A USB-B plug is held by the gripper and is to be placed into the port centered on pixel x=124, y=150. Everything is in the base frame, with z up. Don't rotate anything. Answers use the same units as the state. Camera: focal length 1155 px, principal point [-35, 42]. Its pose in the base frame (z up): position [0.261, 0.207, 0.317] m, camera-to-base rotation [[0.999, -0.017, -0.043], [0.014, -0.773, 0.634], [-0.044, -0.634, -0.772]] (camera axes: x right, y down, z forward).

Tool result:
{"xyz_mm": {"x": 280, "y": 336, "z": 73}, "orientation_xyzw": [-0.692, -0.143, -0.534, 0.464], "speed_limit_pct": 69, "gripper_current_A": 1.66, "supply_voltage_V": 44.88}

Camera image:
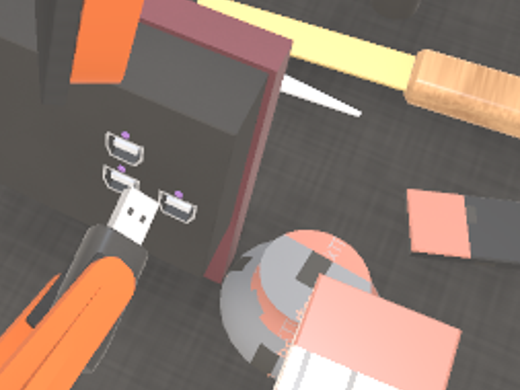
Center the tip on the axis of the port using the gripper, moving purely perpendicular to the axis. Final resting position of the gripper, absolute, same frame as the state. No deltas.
{"x": 272, "y": 340, "z": 73}
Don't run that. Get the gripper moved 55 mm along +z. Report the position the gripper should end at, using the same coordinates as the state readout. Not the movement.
{"x": 280, "y": 336, "z": 128}
